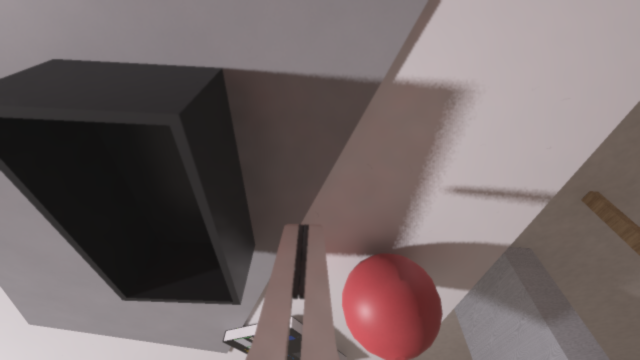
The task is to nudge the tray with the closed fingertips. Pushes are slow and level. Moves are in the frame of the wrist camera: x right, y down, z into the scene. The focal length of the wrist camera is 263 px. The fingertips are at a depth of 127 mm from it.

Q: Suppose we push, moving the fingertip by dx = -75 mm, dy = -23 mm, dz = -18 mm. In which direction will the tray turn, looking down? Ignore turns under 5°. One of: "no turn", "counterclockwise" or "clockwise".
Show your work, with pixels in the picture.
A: The push goes from [304, 226] to [120, 178].
In the picture, it goes mostly left.
The center of mass is at [168, 197]. Projected to the push's height, it's at [150, 225].
The push's line passes above the center of mass.
Pushing left, above the center of mass, turns it counterclockwise.
Answer: counterclockwise

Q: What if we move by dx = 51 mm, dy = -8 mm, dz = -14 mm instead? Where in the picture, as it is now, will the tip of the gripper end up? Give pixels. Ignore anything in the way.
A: [420, 213]

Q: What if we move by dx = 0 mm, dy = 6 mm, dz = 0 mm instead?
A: [304, 238]

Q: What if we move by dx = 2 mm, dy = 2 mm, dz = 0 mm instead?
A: [307, 231]

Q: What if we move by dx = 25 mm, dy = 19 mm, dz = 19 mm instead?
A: [350, 253]

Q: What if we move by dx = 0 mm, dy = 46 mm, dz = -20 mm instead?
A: [301, 349]

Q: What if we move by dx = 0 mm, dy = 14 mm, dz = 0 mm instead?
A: [304, 255]

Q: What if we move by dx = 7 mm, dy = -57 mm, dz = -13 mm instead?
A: [317, 100]
